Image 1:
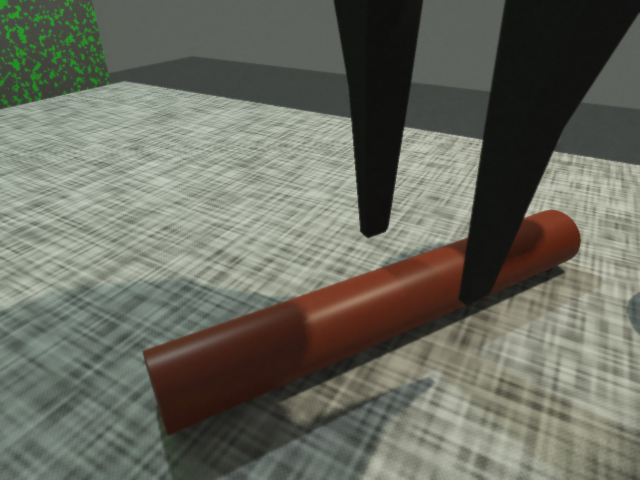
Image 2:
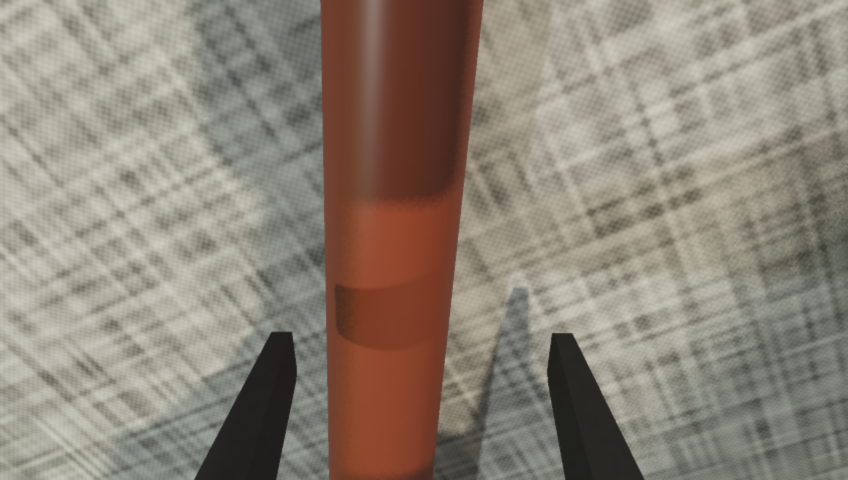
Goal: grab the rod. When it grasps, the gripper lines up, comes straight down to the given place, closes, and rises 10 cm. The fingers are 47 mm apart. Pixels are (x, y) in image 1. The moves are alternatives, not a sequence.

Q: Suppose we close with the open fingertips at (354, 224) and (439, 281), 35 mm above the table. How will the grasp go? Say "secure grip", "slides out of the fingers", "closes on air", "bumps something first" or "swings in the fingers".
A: closes on air

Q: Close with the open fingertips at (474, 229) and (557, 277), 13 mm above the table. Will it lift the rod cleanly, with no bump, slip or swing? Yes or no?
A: Yes

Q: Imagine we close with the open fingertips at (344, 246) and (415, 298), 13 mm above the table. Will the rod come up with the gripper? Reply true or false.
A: false

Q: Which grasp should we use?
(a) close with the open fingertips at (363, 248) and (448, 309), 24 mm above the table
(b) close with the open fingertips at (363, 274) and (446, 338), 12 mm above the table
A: (b)

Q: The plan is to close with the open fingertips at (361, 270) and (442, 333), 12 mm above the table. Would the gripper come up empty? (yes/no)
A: no
